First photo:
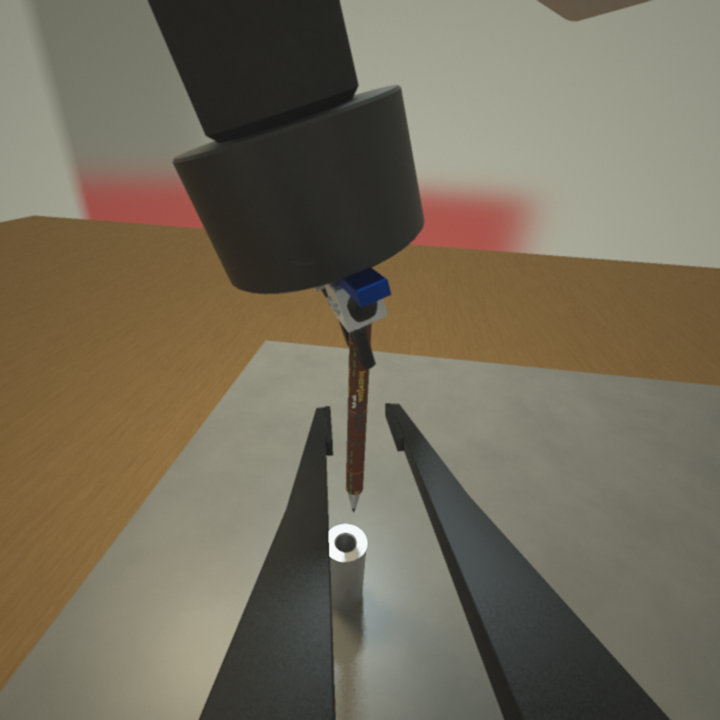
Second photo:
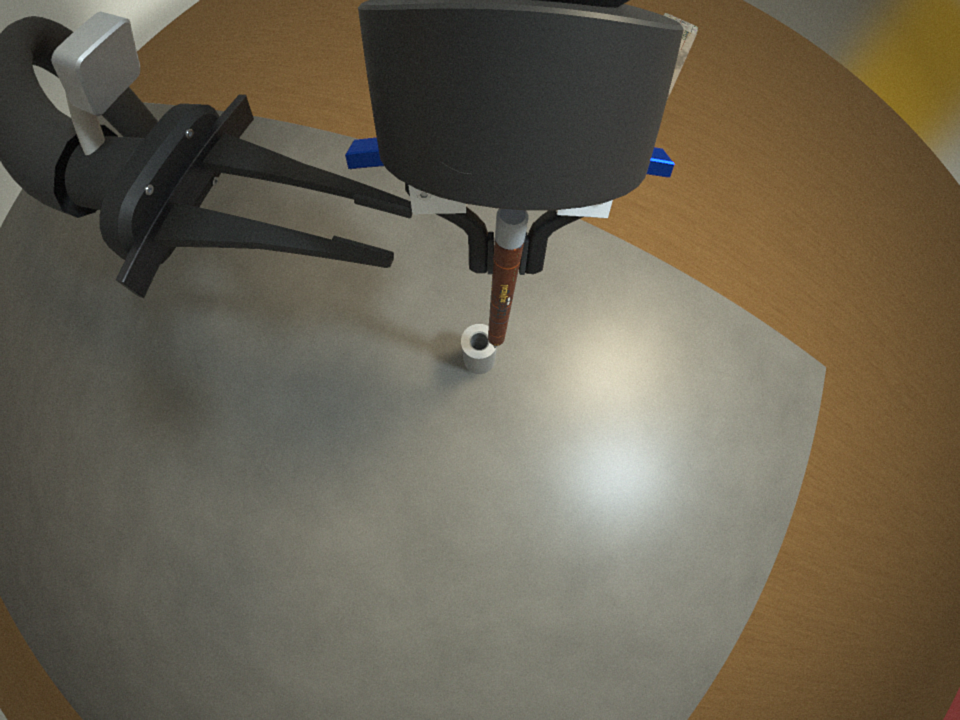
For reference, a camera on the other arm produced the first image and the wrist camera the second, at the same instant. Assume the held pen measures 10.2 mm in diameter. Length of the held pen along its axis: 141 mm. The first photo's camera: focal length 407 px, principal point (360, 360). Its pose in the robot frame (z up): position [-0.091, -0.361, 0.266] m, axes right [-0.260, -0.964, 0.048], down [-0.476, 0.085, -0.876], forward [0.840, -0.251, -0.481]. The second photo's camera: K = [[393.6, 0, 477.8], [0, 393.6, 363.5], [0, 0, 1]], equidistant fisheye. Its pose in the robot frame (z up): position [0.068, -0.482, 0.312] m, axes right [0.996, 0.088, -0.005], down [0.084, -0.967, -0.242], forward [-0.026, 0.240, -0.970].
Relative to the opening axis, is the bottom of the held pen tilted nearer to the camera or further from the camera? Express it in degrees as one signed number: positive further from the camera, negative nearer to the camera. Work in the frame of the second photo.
-0.8
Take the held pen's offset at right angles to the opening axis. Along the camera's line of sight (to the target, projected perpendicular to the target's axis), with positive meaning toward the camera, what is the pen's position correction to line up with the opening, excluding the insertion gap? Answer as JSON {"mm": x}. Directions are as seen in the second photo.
{"mm": -7}
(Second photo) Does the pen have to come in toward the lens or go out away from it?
out
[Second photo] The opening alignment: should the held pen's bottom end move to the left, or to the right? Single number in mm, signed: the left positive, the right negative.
+11
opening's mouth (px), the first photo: (345, 542)
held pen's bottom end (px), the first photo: (353, 512)
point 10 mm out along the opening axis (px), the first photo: (346, 530)
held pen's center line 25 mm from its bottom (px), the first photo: (354, 481)
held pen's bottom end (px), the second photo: (494, 347)
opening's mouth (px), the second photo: (479, 341)
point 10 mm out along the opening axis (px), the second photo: (479, 336)
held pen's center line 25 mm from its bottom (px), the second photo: (496, 334)
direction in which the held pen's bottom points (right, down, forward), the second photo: [0.00, 0.25, 0.97]
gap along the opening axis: 11 mm
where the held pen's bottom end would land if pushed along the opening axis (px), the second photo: (494, 352)
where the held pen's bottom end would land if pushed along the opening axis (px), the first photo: (352, 525)
